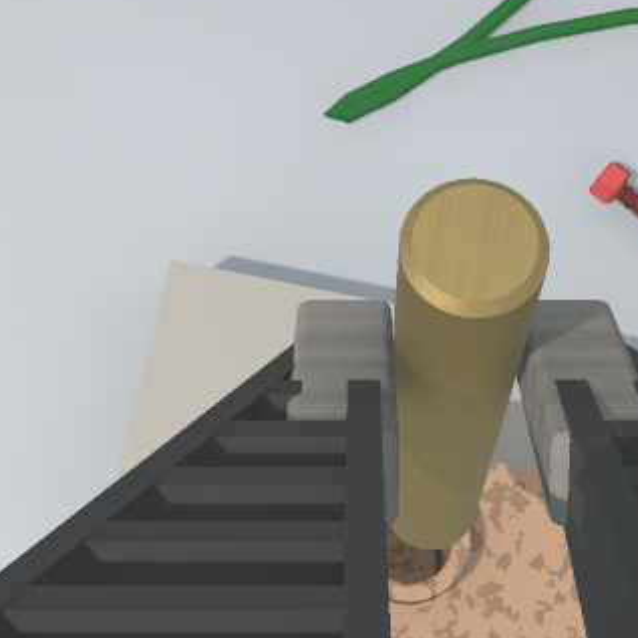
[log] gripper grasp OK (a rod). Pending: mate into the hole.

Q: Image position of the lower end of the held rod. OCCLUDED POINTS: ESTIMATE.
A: (429, 503)

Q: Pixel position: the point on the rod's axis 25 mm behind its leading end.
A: (439, 447)

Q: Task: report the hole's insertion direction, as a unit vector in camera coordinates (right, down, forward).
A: [-0.02, 0.37, 0.93]

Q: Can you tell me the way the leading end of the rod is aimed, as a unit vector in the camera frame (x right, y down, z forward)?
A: [0.00, 0.46, 0.89]

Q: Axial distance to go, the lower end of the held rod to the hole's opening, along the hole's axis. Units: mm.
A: Can't tell exactly when looking along the axis: about 18 to 41 mm. A look from the side would settle it.

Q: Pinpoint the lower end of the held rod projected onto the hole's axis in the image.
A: (423, 508)

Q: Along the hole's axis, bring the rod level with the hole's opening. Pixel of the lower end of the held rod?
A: (414, 534)

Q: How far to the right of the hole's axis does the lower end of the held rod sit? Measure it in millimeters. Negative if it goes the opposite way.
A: 0.8

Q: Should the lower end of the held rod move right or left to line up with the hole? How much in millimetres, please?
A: 0.8 mm left

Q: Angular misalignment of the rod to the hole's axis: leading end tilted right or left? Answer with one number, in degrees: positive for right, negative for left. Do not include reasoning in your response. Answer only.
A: 1

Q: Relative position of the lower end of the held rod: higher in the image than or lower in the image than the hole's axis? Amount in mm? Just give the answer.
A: 0.5 mm higher

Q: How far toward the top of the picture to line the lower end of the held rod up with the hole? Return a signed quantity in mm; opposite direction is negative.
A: -0.5

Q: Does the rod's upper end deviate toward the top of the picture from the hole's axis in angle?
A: yes

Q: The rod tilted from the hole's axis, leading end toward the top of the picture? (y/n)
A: no
